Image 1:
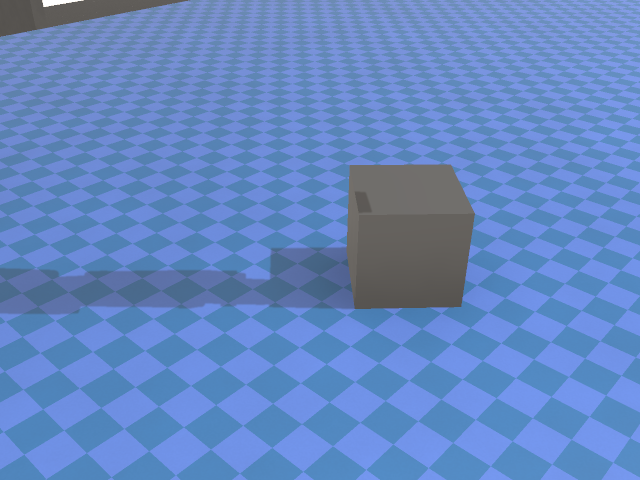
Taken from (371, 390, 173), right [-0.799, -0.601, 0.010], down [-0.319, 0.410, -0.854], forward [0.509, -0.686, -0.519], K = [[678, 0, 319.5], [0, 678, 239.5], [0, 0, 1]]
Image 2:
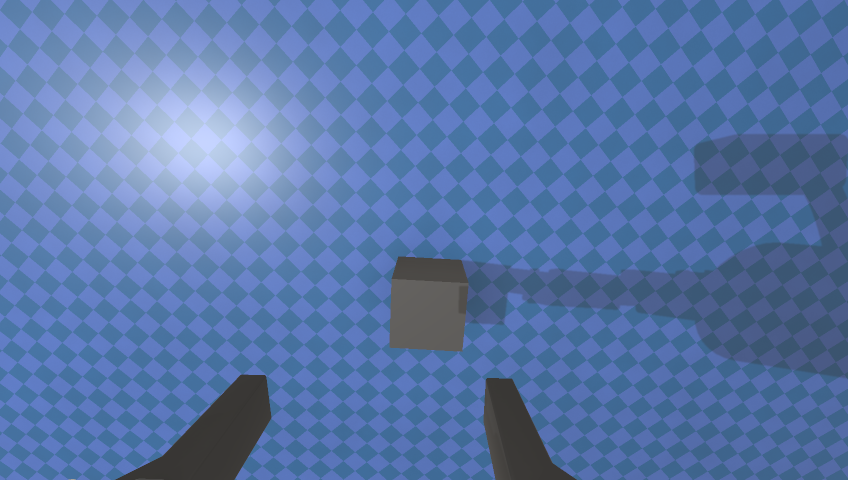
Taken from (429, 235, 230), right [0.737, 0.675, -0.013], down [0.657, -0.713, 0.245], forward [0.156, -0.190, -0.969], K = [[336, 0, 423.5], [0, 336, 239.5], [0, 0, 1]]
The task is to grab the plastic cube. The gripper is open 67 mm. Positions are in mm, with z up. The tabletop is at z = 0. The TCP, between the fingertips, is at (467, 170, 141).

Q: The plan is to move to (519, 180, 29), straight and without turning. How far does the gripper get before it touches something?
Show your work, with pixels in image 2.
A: Path of the gripper's tip: (376, 399) to (472, 315)
Height above the table: 141 mm to 29 mm
After 107 mm, a finger hits the plastic cube at (398, 332).
Answer: About 107 mm

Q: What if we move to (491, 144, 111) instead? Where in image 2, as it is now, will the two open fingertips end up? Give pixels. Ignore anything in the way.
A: (310, 419) and (468, 422)

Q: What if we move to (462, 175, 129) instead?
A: (282, 355) and (479, 357)

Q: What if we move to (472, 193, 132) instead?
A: (337, 343) and (542, 345)

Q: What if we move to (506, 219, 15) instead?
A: (446, 253) and (547, 254)
